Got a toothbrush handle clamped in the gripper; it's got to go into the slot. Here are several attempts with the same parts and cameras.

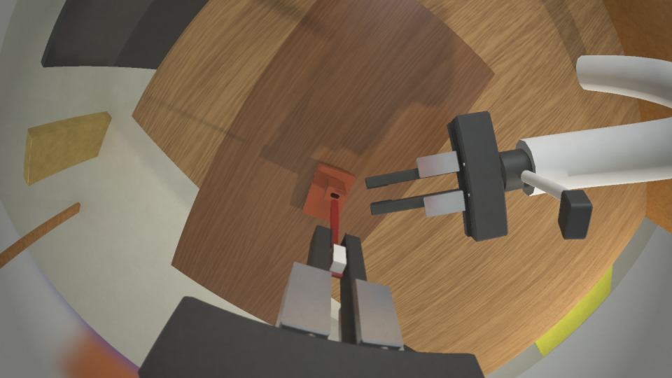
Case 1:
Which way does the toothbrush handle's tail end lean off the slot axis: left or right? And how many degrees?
0°
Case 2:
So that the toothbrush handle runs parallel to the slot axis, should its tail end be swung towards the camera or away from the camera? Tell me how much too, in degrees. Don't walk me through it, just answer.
0°
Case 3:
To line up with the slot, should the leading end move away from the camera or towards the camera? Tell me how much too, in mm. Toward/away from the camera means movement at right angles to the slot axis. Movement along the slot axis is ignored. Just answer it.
0.0 mm
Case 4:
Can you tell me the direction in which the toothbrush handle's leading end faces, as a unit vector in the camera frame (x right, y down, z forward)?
[0.00, -0.35, 0.94]

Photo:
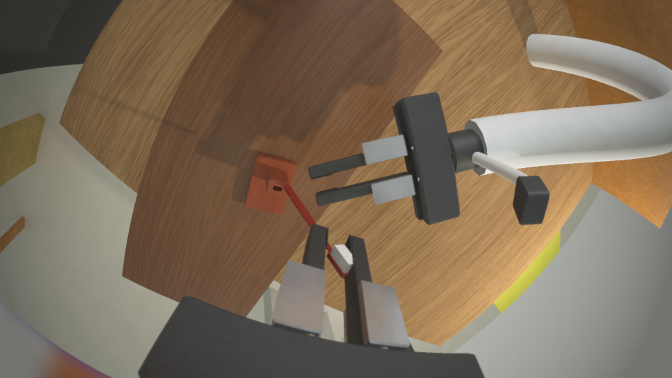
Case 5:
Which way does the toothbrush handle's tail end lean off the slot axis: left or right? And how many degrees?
14° right
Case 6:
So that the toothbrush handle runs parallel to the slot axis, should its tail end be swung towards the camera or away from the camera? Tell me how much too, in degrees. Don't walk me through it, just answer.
7° towards
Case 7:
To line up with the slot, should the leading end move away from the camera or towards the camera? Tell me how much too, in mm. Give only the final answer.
8.2 mm away
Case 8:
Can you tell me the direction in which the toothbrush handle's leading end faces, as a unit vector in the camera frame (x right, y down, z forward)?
[-0.47, -0.50, 0.72]

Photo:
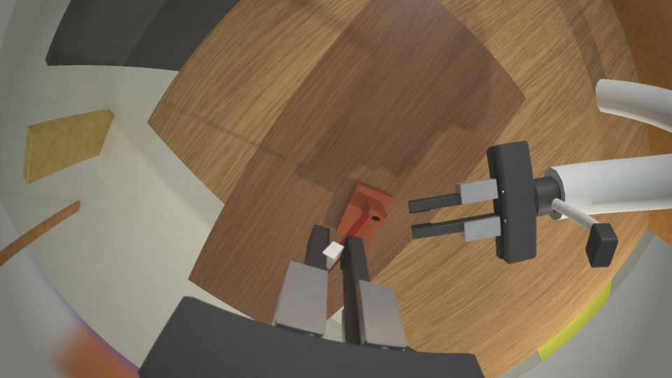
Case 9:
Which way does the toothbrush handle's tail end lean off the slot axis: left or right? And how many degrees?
17° left
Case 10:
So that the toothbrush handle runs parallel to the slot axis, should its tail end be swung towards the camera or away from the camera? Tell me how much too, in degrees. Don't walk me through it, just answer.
14° away
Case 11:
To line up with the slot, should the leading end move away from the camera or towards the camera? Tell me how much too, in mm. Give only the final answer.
11.8 mm away
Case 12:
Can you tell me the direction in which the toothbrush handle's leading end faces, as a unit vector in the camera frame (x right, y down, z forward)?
[0.35, -0.20, 0.91]

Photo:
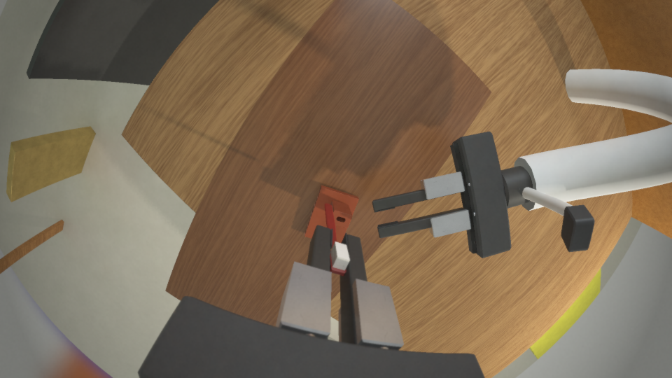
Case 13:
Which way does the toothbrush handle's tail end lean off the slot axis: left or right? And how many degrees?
0°
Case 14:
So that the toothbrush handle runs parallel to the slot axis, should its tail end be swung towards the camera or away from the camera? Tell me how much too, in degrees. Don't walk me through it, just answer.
0°
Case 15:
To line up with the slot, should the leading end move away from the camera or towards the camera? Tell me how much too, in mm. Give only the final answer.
22.3 mm away
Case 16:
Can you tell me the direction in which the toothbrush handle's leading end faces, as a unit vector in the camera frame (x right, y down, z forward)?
[-0.07, -0.30, 0.95]

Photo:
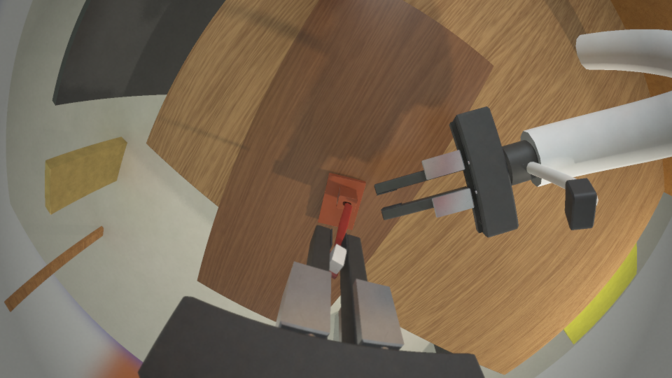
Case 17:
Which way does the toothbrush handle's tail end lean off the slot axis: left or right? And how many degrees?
6° left
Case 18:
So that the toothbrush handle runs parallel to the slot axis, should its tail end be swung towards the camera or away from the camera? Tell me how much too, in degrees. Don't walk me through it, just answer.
2° away
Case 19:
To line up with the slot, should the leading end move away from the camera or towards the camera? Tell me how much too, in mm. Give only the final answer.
8.6 mm away
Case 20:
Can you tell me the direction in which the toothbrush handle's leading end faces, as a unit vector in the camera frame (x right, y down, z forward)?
[0.15, -0.31, 0.94]

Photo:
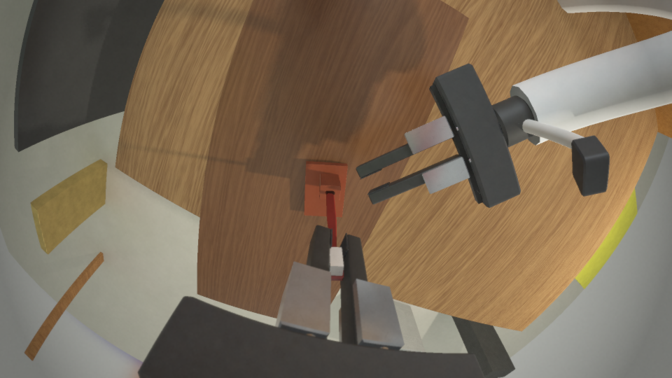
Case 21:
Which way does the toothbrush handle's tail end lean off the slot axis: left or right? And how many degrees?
0°
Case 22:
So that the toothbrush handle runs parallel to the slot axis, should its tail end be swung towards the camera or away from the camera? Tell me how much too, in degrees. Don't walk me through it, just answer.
0°
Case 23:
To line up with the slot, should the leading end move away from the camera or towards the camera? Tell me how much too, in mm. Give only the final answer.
0.8 mm towards
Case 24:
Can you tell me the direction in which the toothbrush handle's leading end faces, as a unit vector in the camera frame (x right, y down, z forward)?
[-0.05, -0.43, 0.90]

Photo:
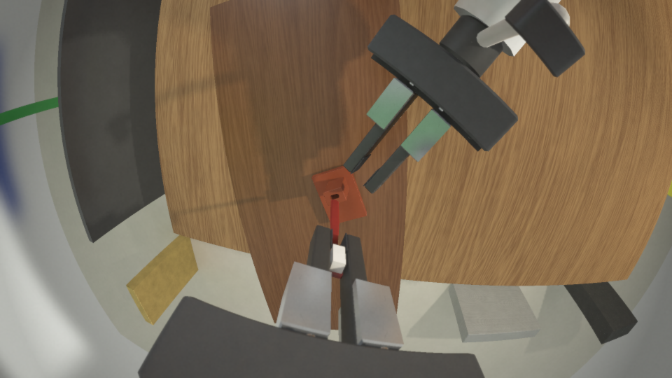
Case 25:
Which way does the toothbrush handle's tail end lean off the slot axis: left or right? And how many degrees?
7° right
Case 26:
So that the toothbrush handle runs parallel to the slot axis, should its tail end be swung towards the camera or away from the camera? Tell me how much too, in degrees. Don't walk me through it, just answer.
5° away
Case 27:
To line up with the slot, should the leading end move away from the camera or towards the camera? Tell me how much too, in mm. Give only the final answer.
1.1 mm towards
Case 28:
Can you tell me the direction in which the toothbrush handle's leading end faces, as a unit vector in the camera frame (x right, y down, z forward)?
[0.00, -0.35, 0.94]

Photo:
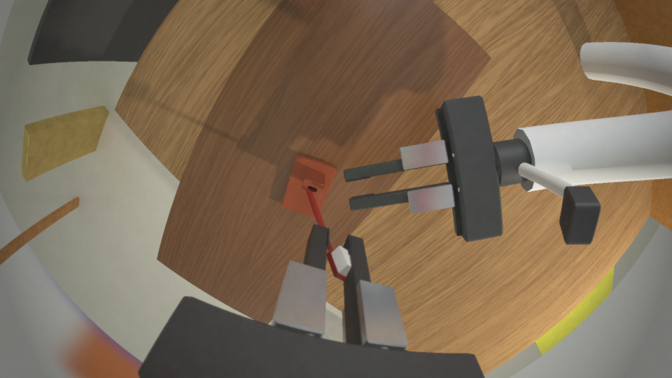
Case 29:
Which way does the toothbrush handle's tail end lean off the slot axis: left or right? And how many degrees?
17° right
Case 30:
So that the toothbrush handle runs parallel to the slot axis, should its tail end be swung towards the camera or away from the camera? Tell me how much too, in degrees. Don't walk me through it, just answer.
2° towards
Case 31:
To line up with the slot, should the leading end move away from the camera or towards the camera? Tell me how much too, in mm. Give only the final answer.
1.3 mm towards
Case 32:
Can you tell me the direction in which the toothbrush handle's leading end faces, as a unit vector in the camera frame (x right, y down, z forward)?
[-0.26, -0.47, 0.84]
